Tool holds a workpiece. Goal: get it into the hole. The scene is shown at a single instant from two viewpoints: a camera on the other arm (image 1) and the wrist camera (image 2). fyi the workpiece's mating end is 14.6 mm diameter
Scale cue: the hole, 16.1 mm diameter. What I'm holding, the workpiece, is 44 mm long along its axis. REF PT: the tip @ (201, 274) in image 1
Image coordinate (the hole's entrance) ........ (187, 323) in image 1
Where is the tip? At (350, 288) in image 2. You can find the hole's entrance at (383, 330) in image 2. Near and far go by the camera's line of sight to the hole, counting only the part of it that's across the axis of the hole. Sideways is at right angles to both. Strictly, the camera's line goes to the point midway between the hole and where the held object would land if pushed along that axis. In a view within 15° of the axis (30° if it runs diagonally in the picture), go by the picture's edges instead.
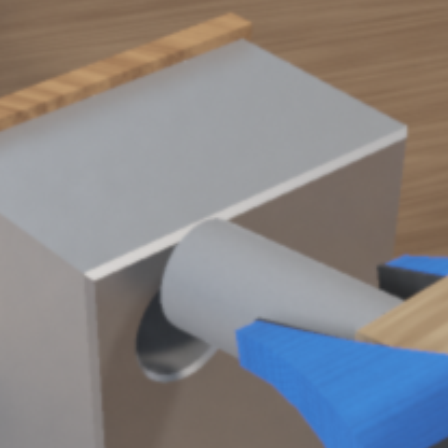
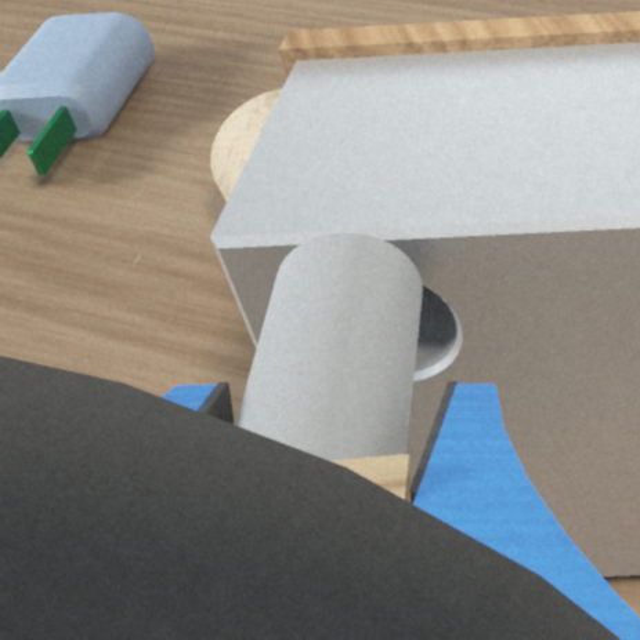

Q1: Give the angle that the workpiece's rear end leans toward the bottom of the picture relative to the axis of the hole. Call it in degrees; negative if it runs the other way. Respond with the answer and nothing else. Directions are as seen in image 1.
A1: -7
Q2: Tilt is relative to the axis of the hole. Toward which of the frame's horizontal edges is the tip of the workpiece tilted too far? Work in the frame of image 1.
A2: Toward the bottom edge
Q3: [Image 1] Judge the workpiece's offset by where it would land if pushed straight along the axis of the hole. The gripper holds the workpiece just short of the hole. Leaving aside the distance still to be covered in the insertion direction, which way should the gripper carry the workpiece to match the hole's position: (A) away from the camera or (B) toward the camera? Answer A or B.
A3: A
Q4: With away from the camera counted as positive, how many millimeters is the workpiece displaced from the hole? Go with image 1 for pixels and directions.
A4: -7.7 mm
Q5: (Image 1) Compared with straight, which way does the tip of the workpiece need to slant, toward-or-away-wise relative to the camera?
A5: Away from the camera
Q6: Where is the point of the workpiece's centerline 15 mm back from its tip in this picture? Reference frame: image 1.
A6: (292, 318)
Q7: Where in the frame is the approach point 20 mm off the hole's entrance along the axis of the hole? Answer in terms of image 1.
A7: (290, 397)
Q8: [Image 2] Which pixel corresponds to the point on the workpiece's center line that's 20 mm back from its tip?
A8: (322, 437)
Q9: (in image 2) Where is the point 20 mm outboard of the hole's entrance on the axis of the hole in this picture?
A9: (341, 481)
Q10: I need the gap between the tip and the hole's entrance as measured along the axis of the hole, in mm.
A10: 3.6 mm
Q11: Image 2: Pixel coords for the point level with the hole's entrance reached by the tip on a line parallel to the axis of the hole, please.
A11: (357, 264)
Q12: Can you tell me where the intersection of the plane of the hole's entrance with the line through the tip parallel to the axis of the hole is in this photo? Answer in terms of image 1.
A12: (183, 261)
